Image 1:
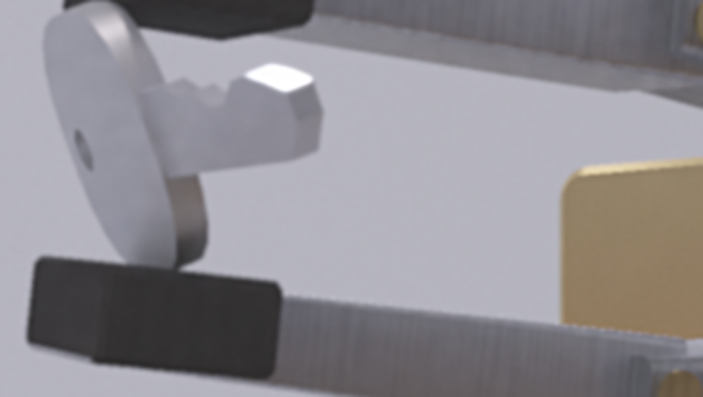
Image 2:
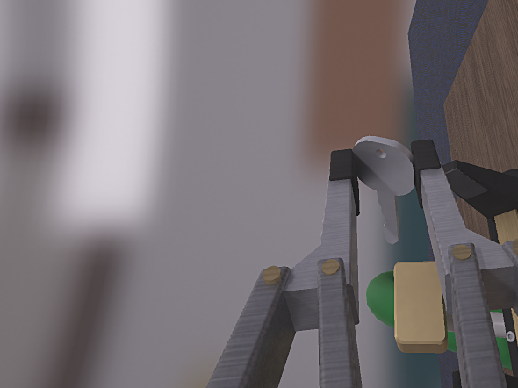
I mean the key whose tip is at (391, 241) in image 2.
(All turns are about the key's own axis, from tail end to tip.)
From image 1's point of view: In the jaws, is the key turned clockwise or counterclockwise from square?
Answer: Counterclockwise
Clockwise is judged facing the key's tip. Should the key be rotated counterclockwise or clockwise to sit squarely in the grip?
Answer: Clockwise
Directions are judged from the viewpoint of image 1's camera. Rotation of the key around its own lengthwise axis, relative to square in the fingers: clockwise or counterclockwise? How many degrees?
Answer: Counterclockwise, 27.0 deg
